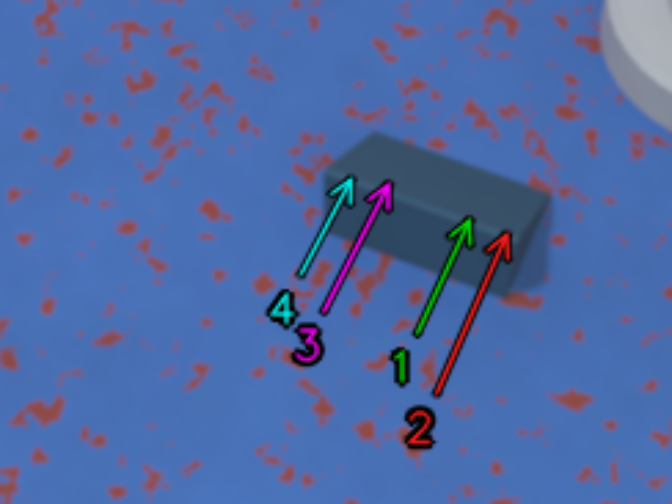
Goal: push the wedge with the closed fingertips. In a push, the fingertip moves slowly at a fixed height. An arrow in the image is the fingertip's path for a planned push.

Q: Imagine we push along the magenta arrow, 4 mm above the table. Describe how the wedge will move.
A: It slides, and turns clockwise by about 50° (seen from above).
